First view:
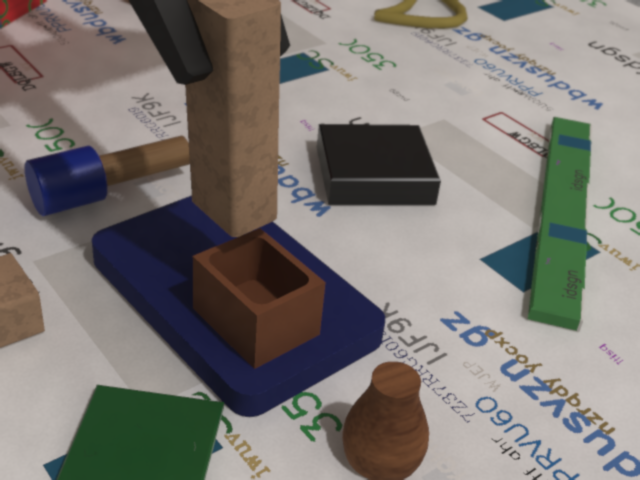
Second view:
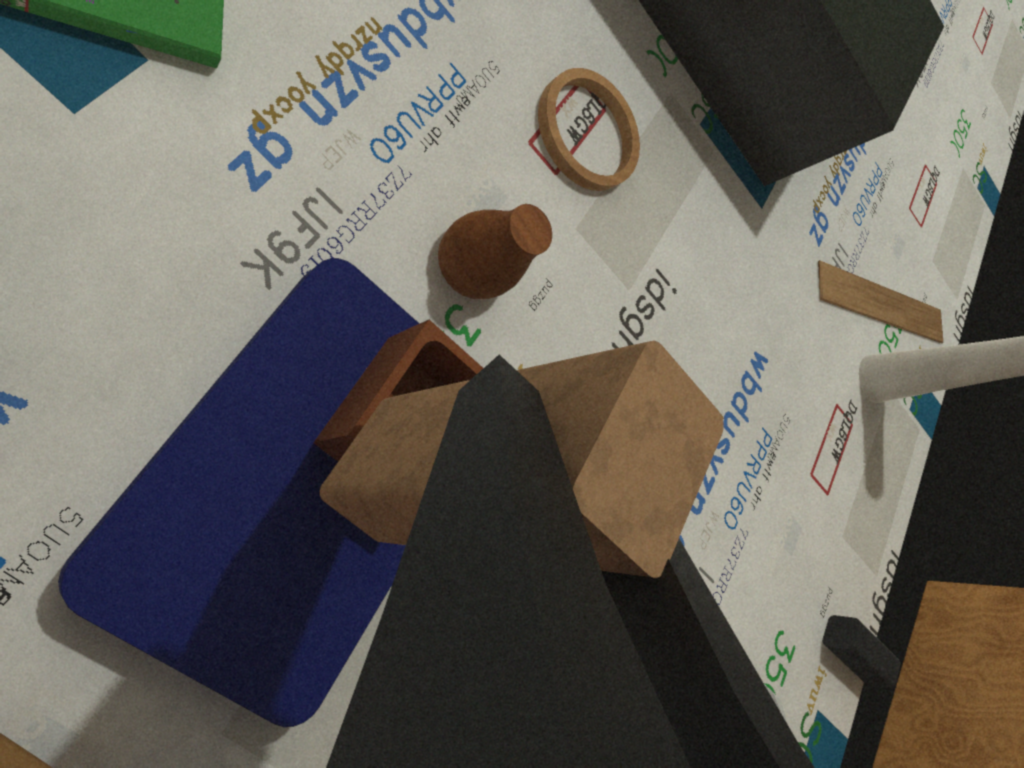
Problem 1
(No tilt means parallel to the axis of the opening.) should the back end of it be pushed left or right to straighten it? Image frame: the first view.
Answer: right

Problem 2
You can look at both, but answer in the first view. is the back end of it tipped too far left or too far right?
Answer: left

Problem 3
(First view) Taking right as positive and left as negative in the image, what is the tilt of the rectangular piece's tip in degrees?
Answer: 2°

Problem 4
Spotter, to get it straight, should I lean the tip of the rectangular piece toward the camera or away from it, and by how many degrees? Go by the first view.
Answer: Toward the camera, 2°

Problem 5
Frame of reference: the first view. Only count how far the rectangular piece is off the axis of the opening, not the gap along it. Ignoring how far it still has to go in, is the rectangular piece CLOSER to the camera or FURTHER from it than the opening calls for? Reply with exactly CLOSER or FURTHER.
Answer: FURTHER

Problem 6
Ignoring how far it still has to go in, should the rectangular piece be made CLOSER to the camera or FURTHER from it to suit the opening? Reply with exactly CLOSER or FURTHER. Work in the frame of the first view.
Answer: CLOSER

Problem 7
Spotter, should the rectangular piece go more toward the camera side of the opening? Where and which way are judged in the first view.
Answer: Yes

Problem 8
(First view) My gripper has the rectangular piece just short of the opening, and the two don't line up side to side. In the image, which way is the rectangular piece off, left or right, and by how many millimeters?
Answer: Left, 7.2 mm

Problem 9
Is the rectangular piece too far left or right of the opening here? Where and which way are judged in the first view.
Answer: left
